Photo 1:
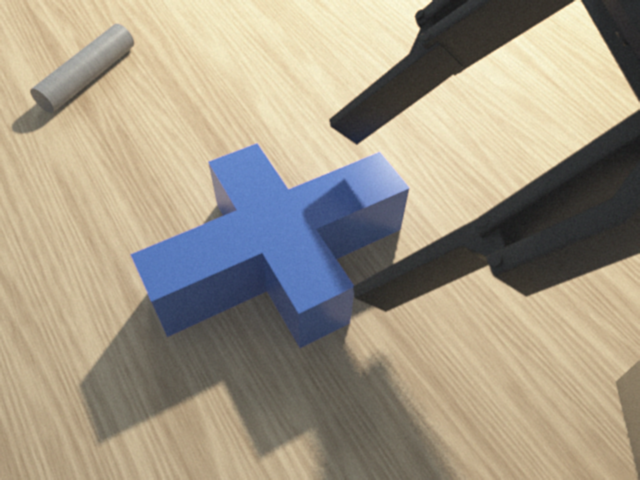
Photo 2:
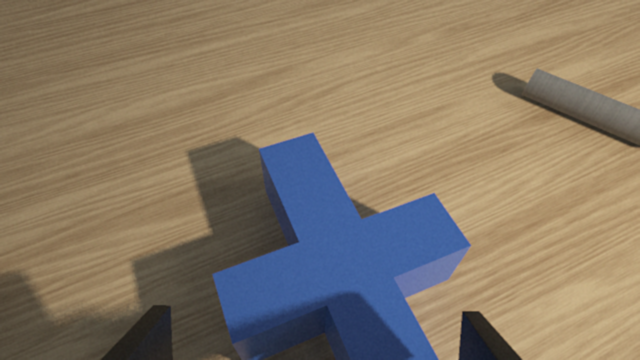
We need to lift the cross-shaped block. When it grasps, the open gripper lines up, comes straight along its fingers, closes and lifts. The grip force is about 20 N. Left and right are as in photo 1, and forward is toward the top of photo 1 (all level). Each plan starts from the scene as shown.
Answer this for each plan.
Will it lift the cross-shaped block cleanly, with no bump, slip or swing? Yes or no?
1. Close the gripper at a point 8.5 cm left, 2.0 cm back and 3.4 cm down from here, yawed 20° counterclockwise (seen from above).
Yes
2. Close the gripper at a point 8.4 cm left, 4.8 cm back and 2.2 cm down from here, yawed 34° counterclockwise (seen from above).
Yes
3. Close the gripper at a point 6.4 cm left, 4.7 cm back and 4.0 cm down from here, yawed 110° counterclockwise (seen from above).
No
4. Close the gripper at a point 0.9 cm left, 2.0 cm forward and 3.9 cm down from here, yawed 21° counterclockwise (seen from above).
Yes
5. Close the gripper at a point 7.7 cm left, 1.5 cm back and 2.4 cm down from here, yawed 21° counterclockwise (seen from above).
Yes
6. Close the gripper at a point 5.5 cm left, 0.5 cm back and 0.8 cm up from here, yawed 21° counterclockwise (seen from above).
No
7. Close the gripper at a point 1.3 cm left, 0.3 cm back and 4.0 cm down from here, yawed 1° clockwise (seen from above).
No
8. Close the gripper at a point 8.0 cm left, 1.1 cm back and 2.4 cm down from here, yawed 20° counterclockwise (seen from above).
Yes
